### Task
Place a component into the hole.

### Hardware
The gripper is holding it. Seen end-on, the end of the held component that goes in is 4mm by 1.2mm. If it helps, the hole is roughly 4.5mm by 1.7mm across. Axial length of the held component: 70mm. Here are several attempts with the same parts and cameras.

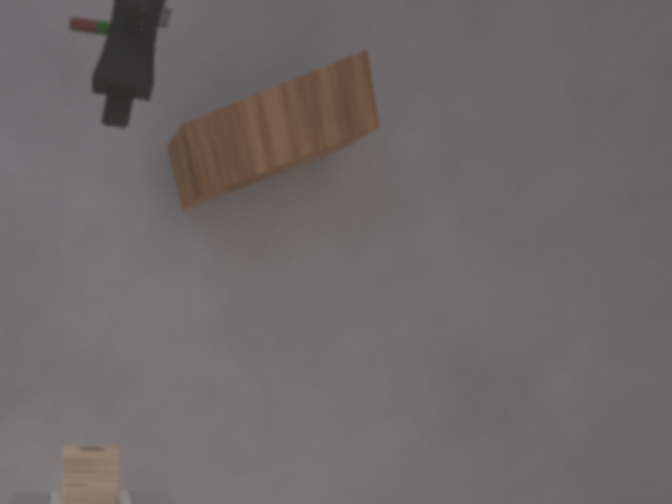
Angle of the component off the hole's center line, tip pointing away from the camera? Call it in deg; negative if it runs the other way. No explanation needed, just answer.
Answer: -3
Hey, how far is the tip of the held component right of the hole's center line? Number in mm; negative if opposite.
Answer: +1.3

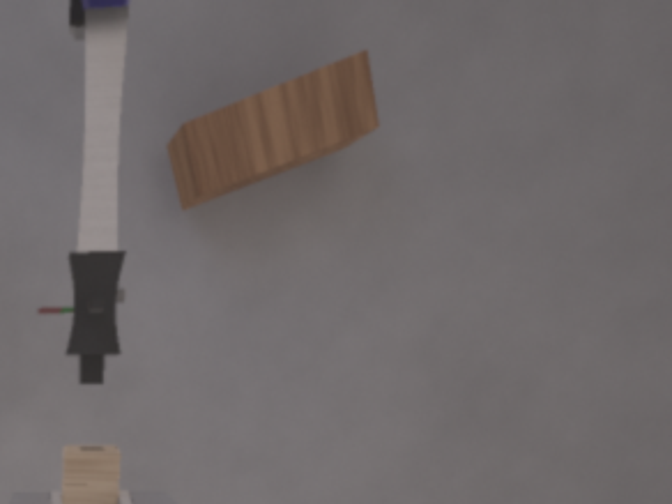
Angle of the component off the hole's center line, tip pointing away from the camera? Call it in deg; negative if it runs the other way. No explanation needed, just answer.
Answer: -4
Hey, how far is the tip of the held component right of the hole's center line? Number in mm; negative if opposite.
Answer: -0.5

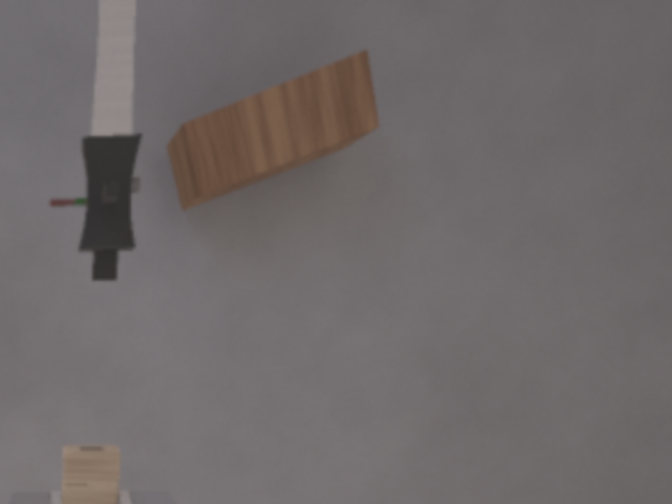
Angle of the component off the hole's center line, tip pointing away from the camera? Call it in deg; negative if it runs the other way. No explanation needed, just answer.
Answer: 0
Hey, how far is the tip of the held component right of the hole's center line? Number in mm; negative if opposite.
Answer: +0.9

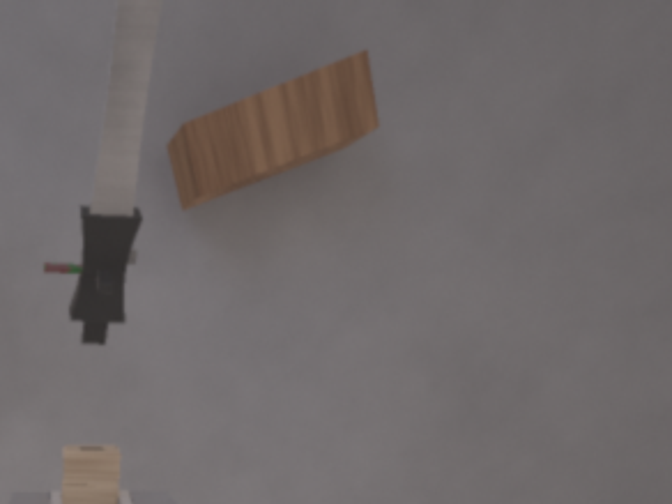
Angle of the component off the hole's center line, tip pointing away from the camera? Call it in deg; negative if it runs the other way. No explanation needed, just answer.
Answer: +21
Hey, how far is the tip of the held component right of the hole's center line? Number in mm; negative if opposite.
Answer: -0.5

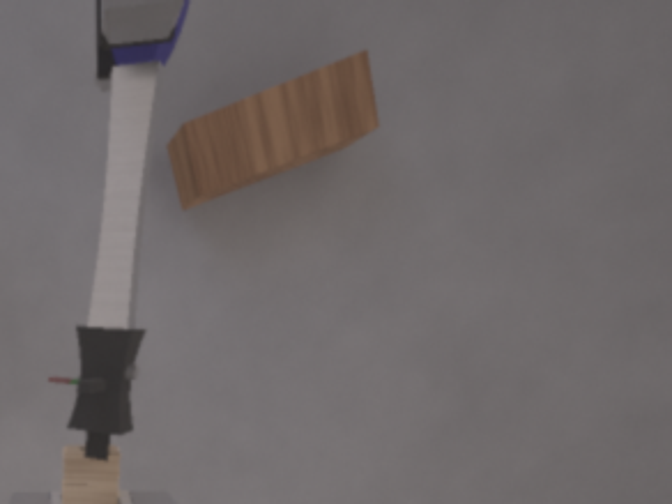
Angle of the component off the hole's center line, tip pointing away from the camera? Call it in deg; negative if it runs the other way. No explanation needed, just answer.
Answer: 0
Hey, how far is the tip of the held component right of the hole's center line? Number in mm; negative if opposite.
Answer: +1.0

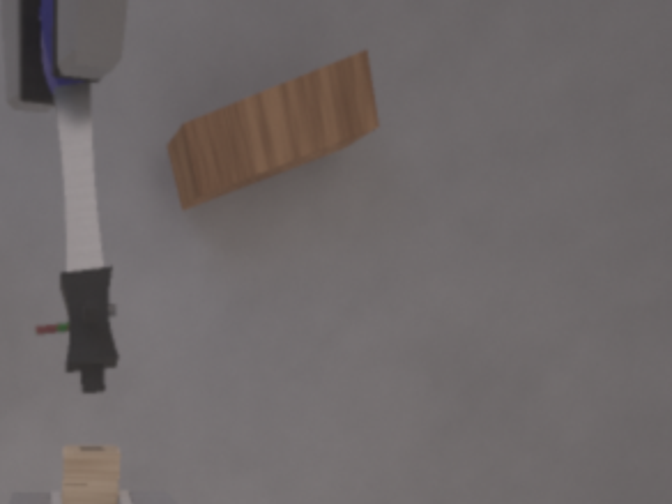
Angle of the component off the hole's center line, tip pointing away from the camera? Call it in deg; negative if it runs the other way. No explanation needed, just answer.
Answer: -20
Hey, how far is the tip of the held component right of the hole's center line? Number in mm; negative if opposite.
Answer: 0.0
